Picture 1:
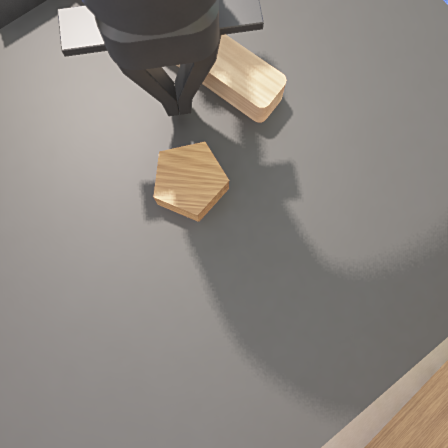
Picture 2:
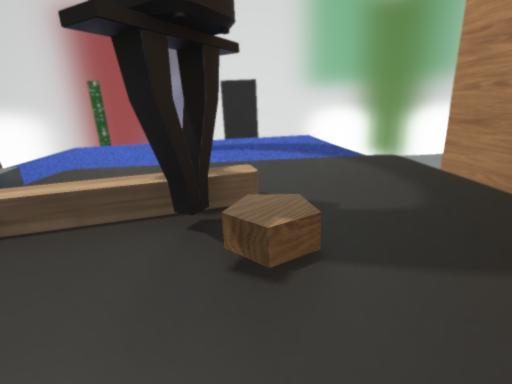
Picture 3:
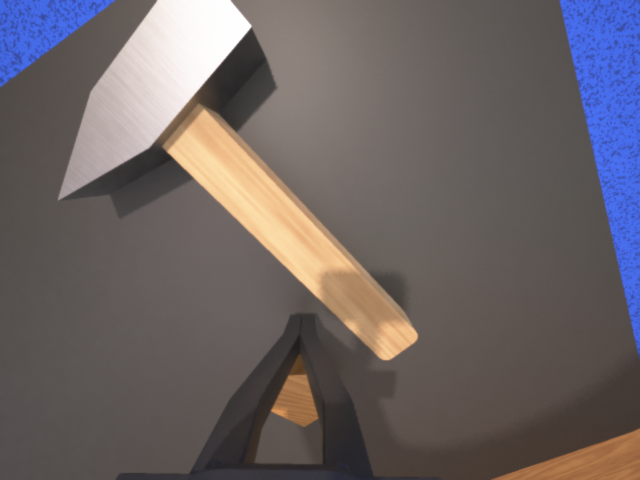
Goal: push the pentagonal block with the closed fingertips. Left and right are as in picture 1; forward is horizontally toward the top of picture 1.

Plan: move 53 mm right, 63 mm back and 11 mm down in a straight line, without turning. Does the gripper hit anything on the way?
Yes
